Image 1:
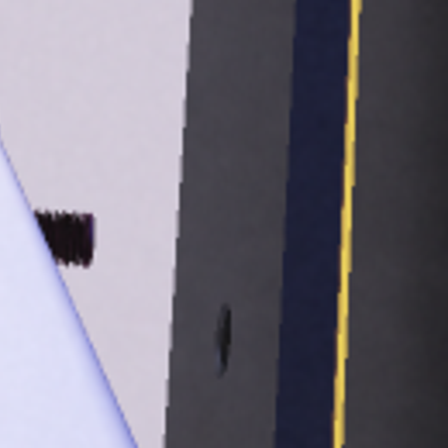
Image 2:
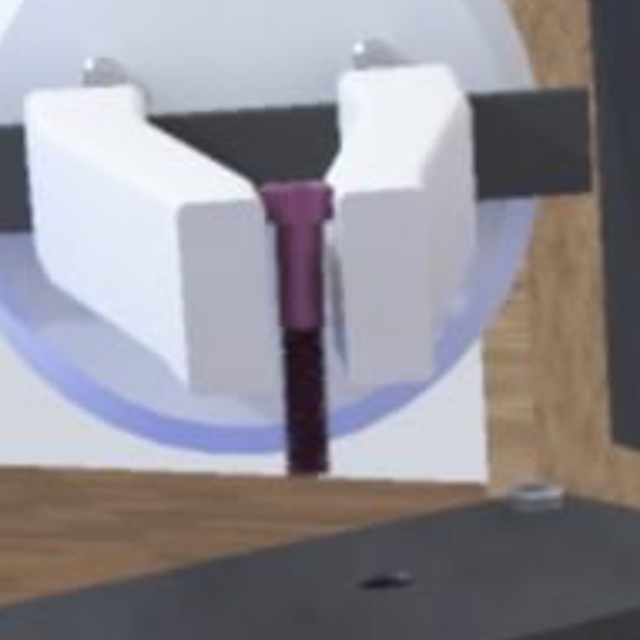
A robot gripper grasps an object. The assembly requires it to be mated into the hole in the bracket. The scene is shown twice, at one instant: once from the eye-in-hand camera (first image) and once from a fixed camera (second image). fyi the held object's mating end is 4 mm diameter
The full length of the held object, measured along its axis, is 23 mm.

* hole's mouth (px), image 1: [222, 340]
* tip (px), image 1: [90, 240]
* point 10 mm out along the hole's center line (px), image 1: [78, 326]
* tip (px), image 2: [308, 473]
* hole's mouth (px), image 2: [384, 580]
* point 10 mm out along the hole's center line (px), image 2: [377, 461]
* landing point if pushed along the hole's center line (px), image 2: [315, 590]
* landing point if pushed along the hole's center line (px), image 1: [232, 254]
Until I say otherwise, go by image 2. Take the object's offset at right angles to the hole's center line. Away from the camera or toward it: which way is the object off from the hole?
toward
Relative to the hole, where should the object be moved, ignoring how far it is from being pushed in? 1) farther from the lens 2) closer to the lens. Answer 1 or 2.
1
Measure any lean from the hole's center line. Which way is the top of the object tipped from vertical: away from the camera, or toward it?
away
